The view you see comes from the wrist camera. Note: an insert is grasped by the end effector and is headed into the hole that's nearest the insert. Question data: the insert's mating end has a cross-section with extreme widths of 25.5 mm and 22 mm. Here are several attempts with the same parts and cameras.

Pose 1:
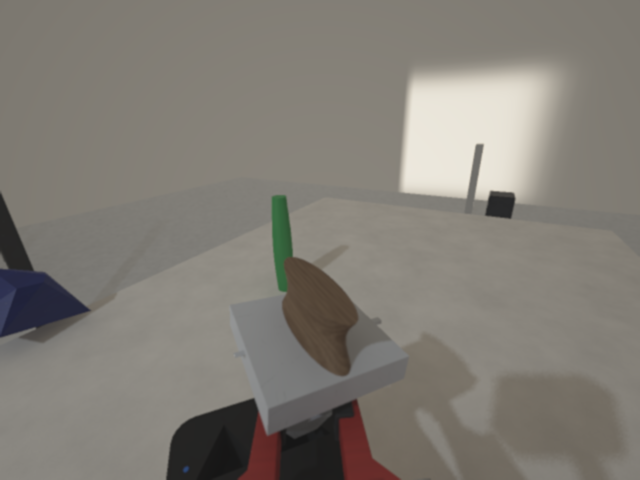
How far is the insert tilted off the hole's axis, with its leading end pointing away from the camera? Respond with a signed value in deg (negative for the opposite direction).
-0.7
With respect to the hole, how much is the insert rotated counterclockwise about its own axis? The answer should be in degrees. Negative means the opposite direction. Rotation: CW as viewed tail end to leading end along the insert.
7.4
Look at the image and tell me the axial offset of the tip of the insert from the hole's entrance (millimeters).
2.6

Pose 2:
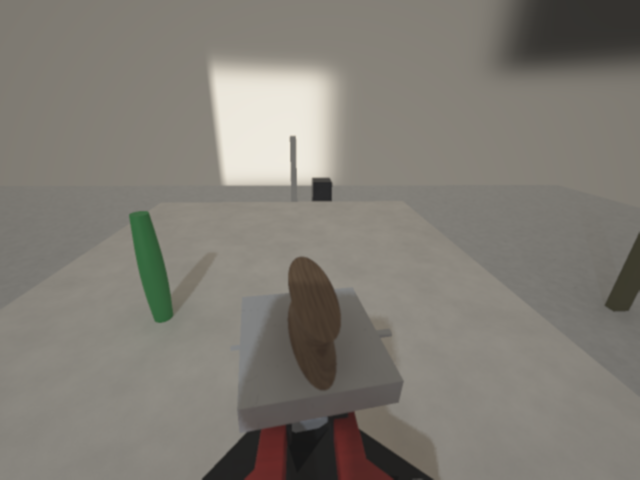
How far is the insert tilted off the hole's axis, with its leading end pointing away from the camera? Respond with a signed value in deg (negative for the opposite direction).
1.5
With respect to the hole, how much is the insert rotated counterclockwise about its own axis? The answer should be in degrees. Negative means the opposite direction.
-41.3
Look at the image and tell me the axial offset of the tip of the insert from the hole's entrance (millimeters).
13.2

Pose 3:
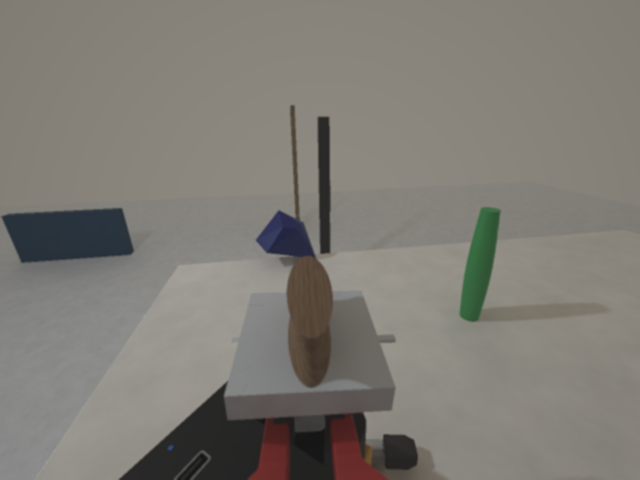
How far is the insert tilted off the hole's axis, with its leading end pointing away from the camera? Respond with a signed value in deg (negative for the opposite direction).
1.6
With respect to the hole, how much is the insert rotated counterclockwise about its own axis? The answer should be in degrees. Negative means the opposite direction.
36.3
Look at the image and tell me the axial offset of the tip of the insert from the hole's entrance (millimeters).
2.6

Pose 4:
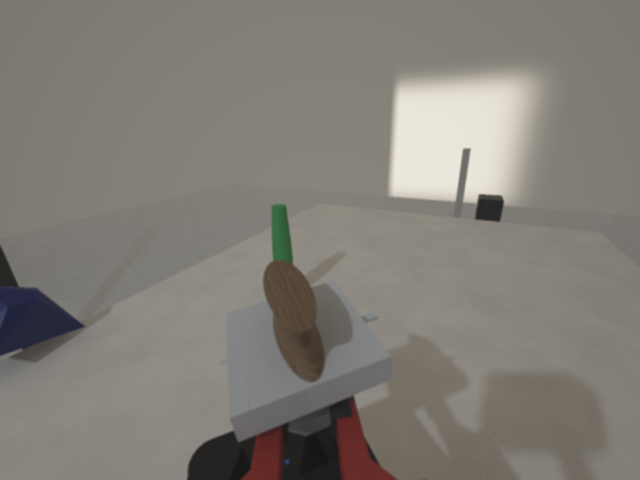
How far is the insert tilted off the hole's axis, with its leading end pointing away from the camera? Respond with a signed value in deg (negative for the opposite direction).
1.7
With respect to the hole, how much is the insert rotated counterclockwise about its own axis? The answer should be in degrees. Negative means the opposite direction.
-3.9
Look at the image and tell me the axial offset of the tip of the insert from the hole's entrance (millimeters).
8.2

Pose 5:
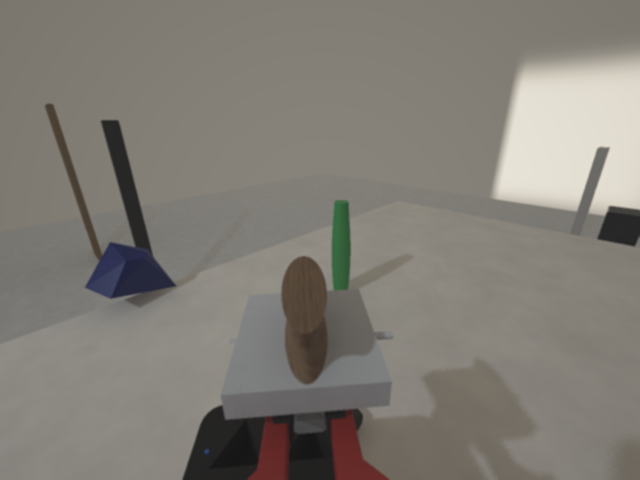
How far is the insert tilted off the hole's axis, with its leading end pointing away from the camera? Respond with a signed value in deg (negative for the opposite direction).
0.0
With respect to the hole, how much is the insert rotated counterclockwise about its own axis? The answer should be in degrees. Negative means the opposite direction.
0.0
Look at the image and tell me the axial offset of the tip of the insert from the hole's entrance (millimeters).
11.5

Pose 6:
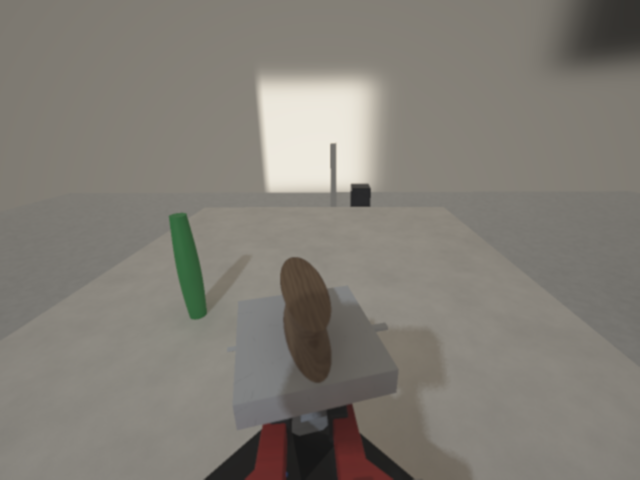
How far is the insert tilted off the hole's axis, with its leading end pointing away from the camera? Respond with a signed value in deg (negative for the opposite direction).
0.0
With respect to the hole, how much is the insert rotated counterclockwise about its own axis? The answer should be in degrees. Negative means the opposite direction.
-32.9
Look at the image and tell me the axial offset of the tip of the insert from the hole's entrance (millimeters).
10.7

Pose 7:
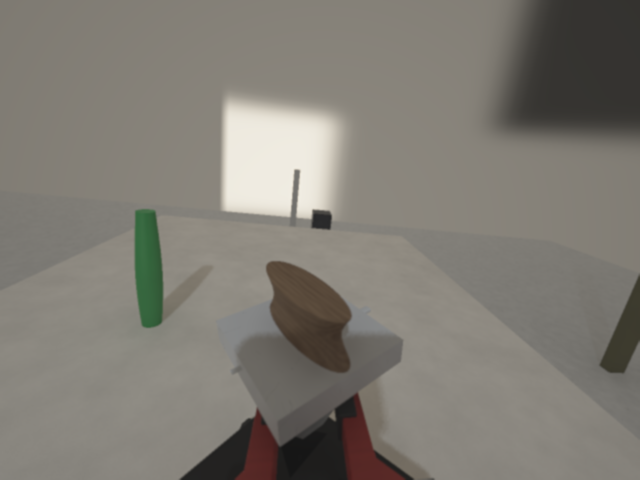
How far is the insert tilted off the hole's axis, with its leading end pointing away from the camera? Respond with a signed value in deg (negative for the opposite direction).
6.0
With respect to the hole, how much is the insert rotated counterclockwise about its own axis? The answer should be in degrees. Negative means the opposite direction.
-17.0
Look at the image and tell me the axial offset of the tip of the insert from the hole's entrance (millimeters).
3.9

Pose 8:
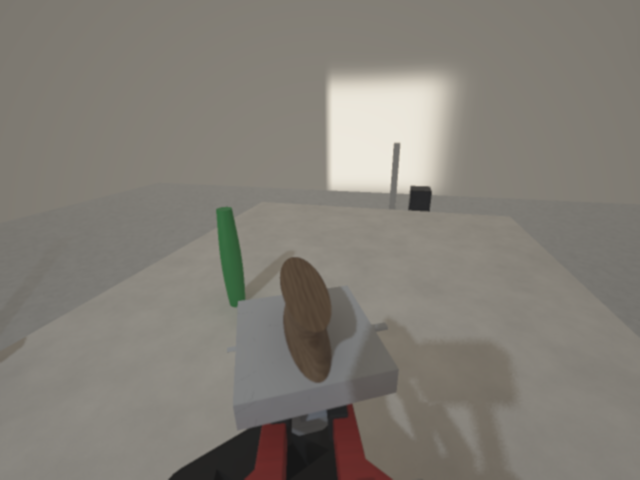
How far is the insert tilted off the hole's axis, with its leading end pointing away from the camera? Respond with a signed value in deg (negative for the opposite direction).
0.0
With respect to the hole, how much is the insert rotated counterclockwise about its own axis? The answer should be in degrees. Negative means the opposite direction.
-20.5
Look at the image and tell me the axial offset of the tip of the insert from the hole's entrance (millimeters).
11.9
